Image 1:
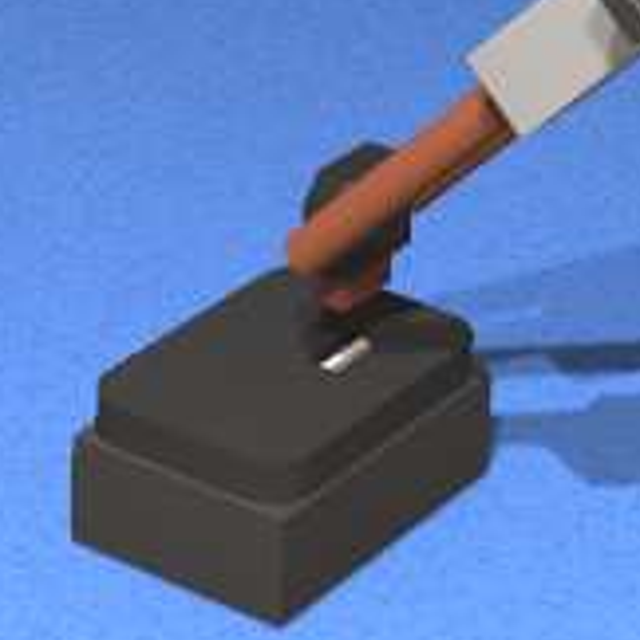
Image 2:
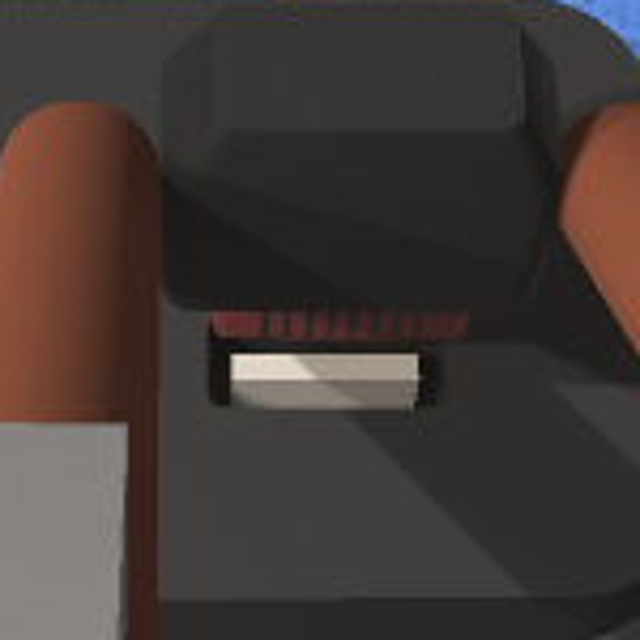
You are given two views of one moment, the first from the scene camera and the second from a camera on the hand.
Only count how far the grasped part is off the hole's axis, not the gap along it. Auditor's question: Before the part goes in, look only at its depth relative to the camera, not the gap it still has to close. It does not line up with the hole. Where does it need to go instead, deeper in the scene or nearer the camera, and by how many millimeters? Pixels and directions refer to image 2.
Deeper in the scene, 1.6 mm
